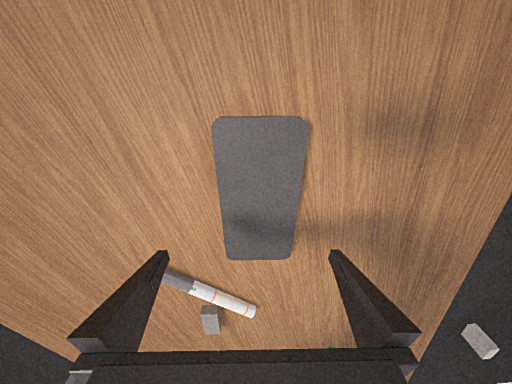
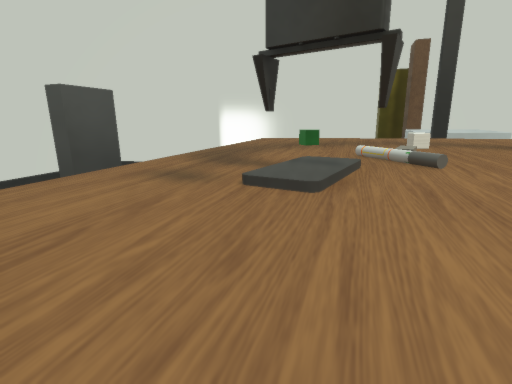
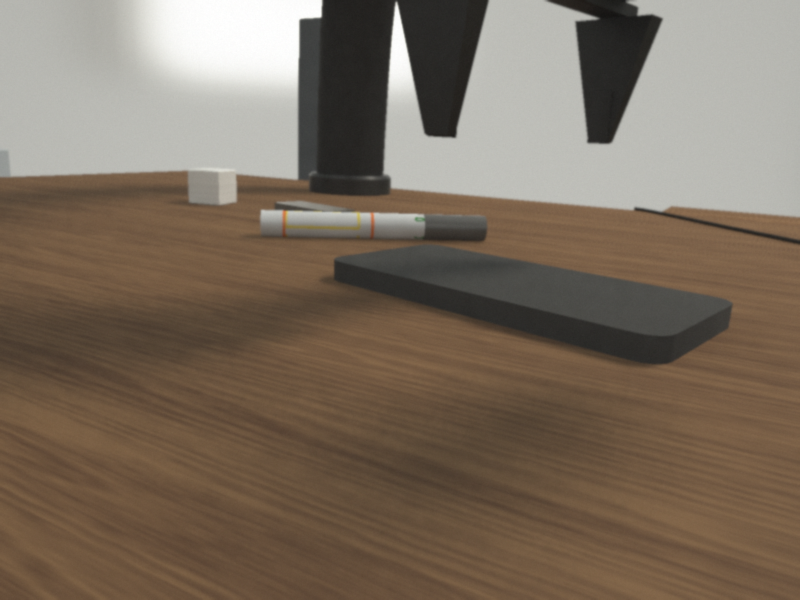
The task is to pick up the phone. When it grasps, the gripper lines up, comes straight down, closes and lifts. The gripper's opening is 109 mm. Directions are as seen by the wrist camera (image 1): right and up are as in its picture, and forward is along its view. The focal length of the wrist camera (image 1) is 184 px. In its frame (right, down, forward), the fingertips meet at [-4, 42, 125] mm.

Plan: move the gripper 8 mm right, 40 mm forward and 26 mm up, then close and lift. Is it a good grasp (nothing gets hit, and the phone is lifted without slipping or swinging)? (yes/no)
no

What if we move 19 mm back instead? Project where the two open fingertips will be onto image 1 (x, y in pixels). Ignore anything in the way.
[153, 265] and [342, 264]

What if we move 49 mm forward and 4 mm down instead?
[193, 240] and [308, 240]
